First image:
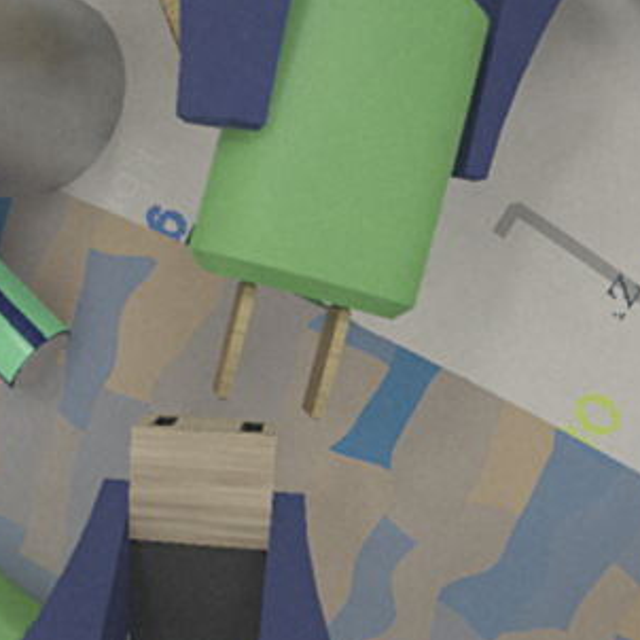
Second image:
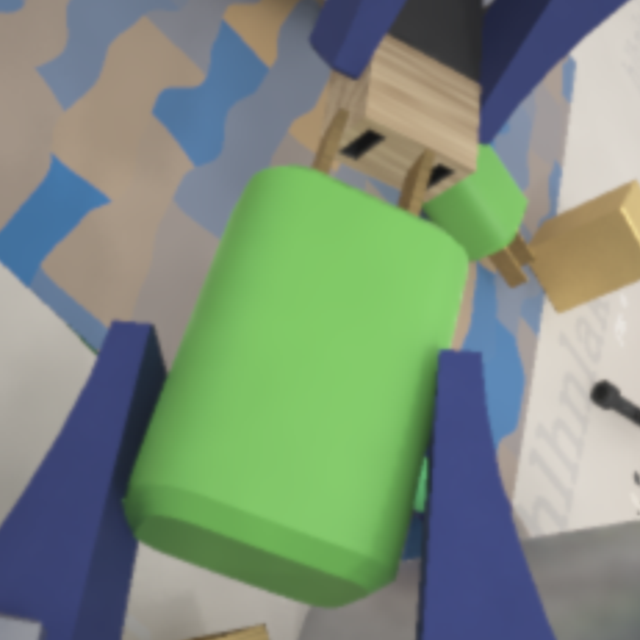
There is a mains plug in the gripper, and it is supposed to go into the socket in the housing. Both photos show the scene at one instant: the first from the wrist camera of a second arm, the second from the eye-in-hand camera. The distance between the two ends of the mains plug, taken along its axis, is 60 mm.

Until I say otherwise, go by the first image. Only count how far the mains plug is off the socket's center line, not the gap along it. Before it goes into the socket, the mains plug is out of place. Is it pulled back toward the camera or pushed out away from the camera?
Pulled back

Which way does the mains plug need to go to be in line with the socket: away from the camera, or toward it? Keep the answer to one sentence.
It needs to go away from the camera.

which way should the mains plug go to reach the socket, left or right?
left

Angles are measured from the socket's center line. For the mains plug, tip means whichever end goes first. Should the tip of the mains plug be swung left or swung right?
It should be swung right.

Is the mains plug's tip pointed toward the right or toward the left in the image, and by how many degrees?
Toward the left, 10°

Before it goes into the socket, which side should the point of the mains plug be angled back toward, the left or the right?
It should be angled back toward the right.
